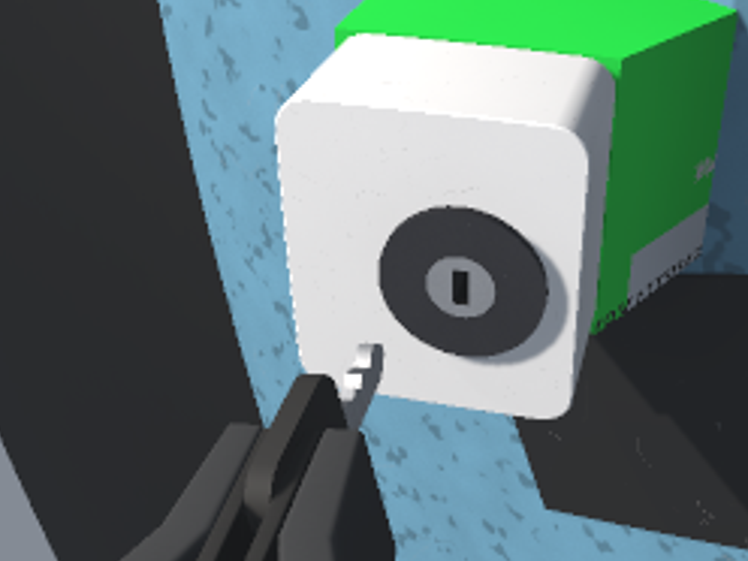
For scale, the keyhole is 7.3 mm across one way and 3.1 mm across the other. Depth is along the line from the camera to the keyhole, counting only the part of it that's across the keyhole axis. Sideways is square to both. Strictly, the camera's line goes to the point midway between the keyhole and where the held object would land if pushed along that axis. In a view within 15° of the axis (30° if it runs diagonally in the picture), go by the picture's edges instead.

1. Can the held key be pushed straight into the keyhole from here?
Not yet. Roll the held key 8° clockwise, as seen from its back end. Move the held key 0.8 cm to the right and 0.3 cm further from the camera. Then push it straight in.

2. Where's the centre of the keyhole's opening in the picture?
(460, 287)

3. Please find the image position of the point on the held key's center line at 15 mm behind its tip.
(346, 412)

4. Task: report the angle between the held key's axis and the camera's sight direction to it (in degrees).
42°

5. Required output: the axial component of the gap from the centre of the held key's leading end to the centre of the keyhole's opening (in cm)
2.7 cm

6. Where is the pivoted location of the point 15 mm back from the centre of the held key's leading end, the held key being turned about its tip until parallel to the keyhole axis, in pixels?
(344, 411)

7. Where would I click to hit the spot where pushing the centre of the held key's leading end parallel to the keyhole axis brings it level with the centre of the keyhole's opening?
(423, 254)
